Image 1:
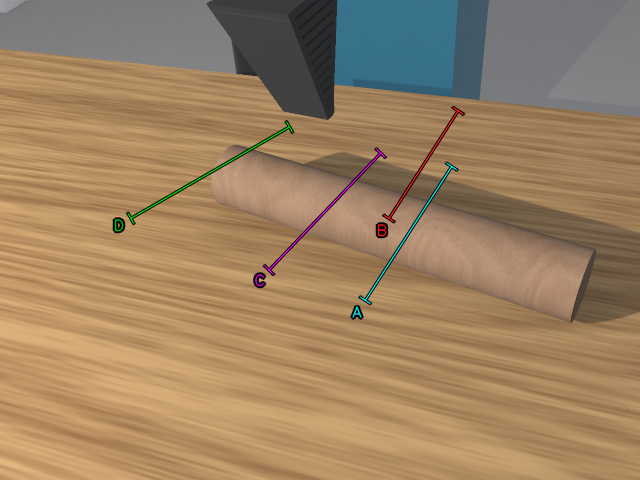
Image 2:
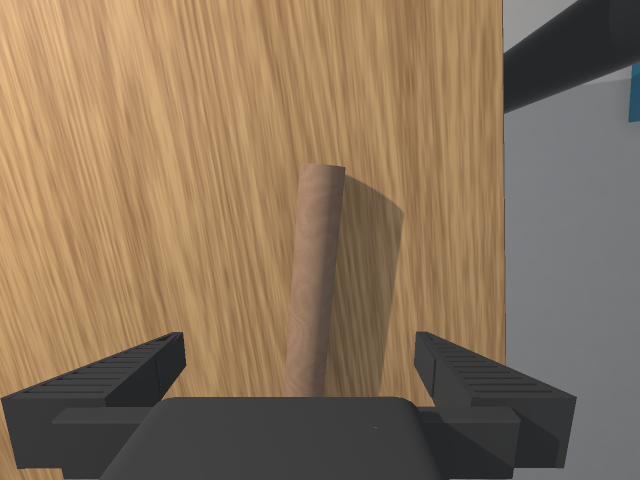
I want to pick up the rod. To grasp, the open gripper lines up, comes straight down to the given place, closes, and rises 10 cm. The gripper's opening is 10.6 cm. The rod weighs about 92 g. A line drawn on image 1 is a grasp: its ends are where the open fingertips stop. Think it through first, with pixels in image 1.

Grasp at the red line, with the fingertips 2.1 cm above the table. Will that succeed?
Open fingertips: (388, 218) and (458, 110)
Way in: a finger hits the rod at (405, 203).
Answer: No
